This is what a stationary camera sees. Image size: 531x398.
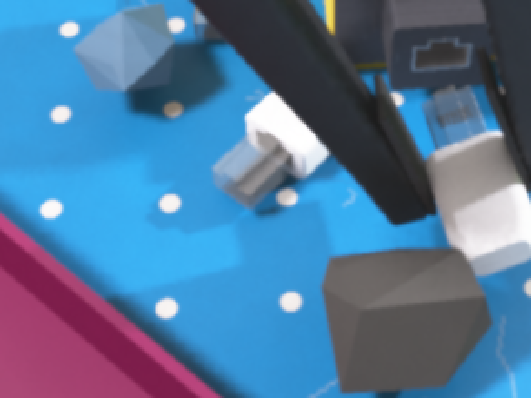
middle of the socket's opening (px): [441, 57]
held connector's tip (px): [448, 101]
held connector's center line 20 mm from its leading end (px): [473, 174]
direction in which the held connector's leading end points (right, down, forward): [-0.24, -0.73, 0.65]
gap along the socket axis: 12 mm
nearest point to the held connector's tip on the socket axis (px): [449, 99]
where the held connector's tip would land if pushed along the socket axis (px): [440, 60]

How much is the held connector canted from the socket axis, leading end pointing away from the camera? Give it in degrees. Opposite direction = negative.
-1

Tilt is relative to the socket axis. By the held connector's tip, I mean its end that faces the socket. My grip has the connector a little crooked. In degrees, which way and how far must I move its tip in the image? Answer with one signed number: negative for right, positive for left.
-7°

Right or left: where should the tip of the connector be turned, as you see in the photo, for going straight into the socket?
right

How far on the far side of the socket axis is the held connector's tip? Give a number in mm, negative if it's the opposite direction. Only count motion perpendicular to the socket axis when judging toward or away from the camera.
1

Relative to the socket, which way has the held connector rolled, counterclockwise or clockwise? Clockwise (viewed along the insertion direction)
counterclockwise
